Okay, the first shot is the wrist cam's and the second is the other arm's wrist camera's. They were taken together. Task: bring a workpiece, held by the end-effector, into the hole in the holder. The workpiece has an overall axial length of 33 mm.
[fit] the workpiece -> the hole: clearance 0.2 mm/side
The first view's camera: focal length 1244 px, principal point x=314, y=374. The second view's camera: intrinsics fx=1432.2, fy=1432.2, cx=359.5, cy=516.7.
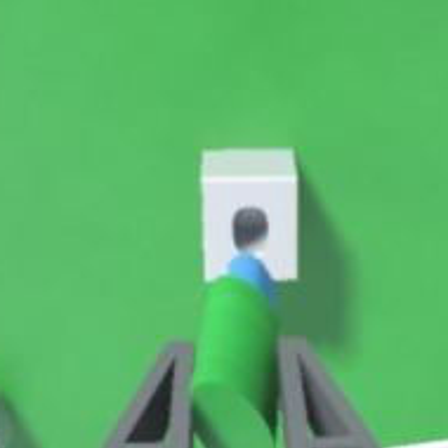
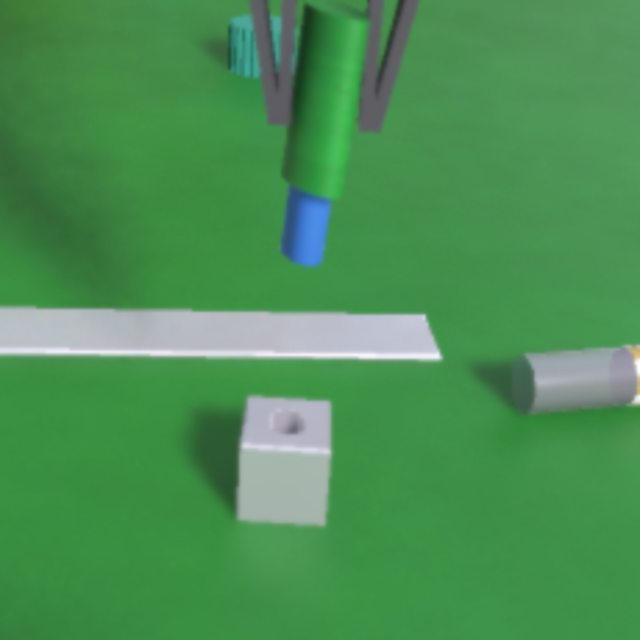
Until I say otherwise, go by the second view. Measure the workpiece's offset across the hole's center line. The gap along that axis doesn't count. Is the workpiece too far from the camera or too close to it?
Too close to the camera, by 5.2 mm.
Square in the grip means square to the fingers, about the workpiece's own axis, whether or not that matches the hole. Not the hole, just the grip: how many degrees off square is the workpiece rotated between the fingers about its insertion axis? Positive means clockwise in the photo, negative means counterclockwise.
-28°
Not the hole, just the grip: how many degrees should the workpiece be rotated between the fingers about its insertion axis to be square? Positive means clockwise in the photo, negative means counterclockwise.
28°
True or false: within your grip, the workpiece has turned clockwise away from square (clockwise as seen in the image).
False
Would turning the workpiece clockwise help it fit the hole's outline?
Yes.
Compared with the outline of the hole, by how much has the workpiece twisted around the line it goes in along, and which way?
Anticlockwise, 28°.
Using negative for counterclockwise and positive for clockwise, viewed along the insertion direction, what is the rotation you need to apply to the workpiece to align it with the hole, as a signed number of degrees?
+28°
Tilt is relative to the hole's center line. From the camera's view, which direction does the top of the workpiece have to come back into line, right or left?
Left
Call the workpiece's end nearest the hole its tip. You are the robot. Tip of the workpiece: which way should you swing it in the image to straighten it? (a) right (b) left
a
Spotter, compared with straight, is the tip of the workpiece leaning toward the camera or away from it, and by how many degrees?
Toward the camera, 4°
